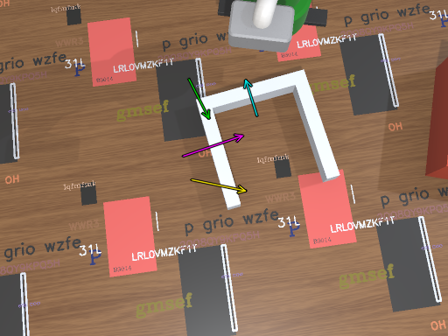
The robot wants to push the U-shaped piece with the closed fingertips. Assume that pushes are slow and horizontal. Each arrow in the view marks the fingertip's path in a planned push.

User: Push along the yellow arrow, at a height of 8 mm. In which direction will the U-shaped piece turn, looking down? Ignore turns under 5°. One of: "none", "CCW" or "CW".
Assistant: CCW
